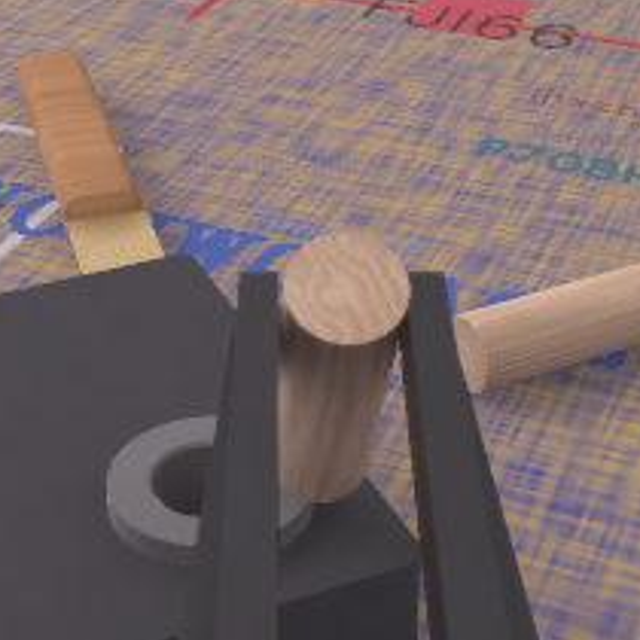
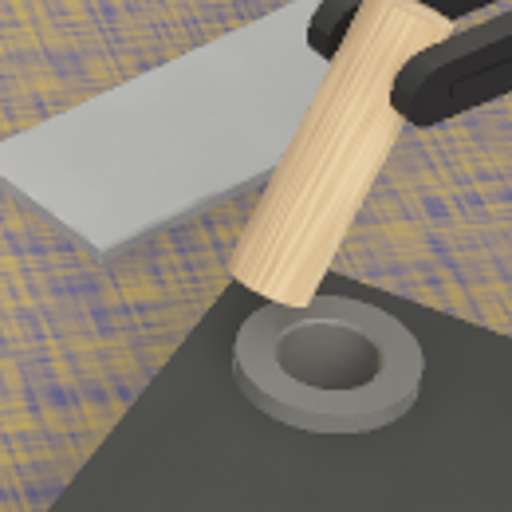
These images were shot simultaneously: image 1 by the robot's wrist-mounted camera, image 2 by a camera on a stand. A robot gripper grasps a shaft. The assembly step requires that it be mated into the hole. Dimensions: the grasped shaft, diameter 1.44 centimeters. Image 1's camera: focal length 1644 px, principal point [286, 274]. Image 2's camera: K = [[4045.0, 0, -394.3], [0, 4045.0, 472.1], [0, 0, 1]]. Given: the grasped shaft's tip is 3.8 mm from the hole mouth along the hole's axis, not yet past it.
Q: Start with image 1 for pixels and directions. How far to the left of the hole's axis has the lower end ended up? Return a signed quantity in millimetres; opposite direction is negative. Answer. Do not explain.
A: -15
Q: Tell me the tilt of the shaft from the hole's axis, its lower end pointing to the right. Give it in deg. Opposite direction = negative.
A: -2
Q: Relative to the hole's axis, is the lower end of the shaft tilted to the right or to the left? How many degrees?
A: 2° left
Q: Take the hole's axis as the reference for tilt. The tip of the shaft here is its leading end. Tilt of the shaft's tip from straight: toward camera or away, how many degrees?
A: Away, 30°
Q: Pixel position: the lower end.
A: [318, 454]
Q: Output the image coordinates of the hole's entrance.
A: [210, 477]
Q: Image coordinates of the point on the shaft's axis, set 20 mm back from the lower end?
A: [328, 395]
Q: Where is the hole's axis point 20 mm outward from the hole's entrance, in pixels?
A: [207, 359]
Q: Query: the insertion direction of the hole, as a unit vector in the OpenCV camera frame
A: [0.00, 0.86, 0.52]
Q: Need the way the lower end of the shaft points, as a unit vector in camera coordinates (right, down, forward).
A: [-0.05, 0.48, 0.88]
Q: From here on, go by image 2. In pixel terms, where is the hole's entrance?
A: [329, 353]
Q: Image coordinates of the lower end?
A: [266, 285]
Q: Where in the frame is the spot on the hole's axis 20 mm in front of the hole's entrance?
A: [345, 255]
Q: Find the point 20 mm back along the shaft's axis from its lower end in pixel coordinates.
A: [324, 175]
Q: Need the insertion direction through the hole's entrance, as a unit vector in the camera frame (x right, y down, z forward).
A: [-0.01, 0.74, 0.67]
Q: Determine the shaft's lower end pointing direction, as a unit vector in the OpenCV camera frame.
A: [-0.40, 0.85, 0.34]
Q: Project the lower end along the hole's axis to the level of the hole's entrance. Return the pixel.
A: [264, 303]
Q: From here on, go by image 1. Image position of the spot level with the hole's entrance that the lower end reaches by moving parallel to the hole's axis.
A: [317, 475]
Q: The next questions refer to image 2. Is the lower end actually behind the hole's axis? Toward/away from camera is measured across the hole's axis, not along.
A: Yes
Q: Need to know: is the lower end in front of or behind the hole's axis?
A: Behind
